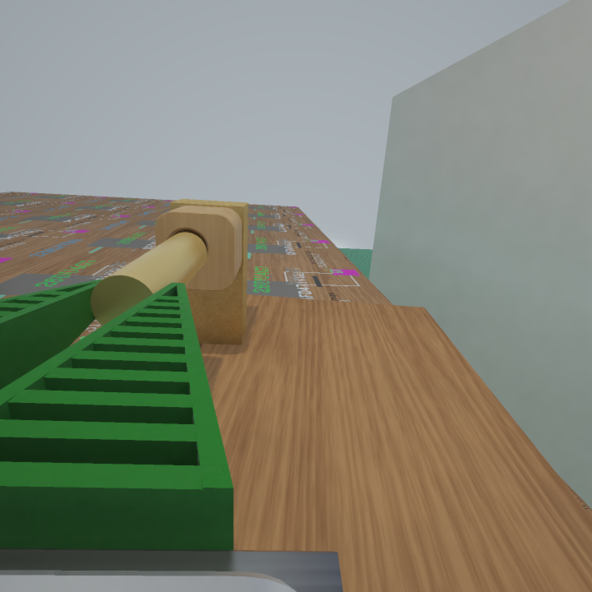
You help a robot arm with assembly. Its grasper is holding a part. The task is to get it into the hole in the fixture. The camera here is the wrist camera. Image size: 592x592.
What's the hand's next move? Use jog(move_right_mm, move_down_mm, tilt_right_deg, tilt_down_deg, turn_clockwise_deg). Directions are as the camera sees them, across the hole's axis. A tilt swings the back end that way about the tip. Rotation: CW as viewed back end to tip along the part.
jog(-4.0, 1.9, 0, 0, 0)
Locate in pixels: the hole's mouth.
(187, 249)
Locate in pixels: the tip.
(186, 252)
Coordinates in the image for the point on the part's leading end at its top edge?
(184, 232)
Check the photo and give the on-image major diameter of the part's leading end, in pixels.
41 px
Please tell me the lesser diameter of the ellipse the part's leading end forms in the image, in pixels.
37 px
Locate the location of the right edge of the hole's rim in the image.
(207, 249)
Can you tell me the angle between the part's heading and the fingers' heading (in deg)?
0.0 degrees
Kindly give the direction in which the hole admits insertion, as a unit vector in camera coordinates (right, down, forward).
[-0.03, -0.33, 0.94]
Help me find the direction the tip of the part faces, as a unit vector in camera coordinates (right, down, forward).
[-0.03, -0.33, 0.94]
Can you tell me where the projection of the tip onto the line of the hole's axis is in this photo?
(179, 255)
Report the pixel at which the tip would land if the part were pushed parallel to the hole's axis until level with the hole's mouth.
(193, 246)
